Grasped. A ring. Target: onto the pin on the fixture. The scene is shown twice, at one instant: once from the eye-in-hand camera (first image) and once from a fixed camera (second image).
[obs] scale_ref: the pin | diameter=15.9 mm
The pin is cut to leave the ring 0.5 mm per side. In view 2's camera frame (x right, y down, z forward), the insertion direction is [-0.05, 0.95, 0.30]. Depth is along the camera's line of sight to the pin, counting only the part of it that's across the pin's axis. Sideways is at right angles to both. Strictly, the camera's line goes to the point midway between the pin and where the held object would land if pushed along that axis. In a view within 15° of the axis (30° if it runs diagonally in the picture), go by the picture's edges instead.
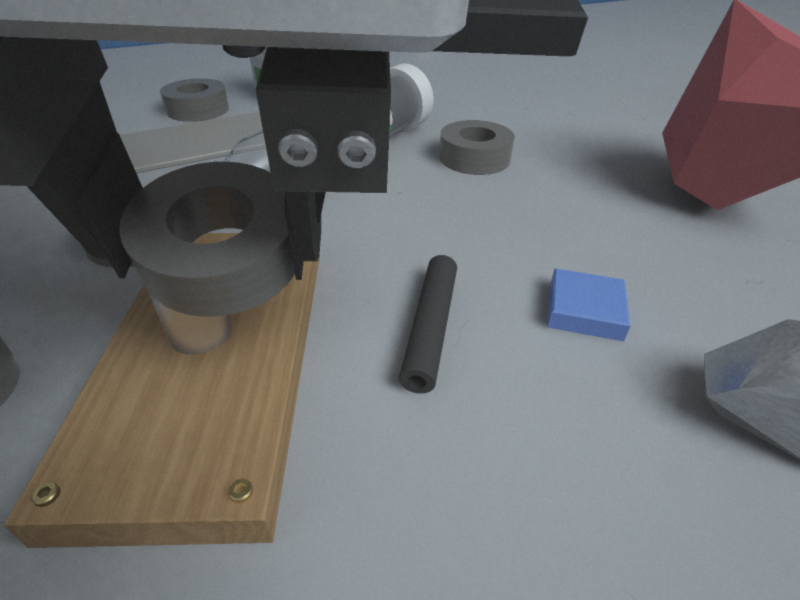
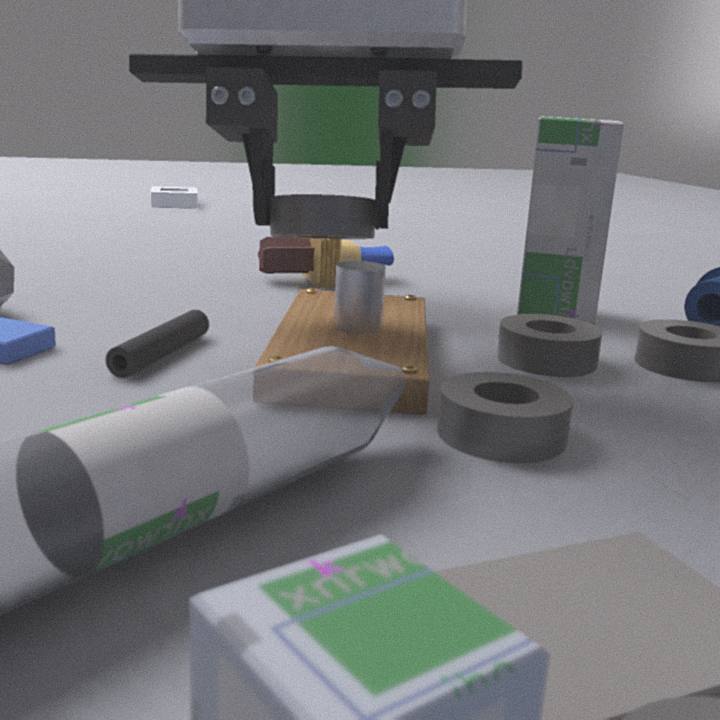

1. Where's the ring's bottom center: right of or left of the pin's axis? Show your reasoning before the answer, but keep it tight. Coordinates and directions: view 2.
Bottom at (322, 237), pin at (361, 265)
Gap along the axis ≈ 7.6 mm
Pushed straight on, it lands at (321, 260)
Its miss has a component of 39.8 px left
Scale that way ≈ 3.1 px/mm
Offset = 39.8 / 3.1 = 12.8 mm
Answer: Left
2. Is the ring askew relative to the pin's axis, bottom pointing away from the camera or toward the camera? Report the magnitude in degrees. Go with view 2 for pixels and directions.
Toward, 12 degrees
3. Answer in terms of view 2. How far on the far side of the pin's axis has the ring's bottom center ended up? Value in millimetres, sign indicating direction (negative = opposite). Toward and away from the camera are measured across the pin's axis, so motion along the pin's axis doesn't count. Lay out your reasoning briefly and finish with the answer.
View 2: bottom at (322, 237), pin at (361, 265)
View 1: bottom at (223, 255), pin at (179, 270)
Let g be the gap along the axis, d the offset away from view 2's camera, and s the offset to the right in view 2
s ≈ -12.8 mm
In view 2 it looks 8.5 mm out along the axis: 0.98 g + 0.19 d = 8.5
In view 1 it looks 0.6 mm out along the axis: 0.83 g - 0.51 d + 0.22 s = 0.6
Solving: g = 7.6 mm, d = 5.6 mm
Answer: 5.6
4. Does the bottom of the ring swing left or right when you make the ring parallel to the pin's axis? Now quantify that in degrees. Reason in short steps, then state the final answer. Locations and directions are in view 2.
Bottom at (322, 237)
10 mm back along its center line: (323, 205)
If it were straight, that would be at (323, 205)
The difference has a component of 0.8 px left
At about 3.12 px/mm, that's 0.8 / 3.12 = 0.3 mm
Its top leans asin(0.3 / 10) = 2° that way, so its bottom points right
Answer: Left, 2 degrees
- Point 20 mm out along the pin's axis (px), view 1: (153, 194)
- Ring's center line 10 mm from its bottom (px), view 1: (213, 221)
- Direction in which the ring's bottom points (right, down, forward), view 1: [-0.05, 0.62, 0.79]
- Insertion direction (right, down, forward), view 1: [-0.01, 0.76, 0.65]
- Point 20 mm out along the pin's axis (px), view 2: (364, 202)
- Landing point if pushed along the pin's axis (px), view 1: (231, 282)
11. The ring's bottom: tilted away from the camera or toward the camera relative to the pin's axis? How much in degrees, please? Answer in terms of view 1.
Away, 11 degrees
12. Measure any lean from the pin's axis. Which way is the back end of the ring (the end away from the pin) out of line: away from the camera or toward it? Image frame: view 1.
Toward it
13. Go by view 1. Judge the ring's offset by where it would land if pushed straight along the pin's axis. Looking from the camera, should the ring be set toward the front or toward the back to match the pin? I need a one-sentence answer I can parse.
It should be set toward the back.
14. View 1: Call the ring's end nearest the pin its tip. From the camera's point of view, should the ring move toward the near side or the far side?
Toward the far side.
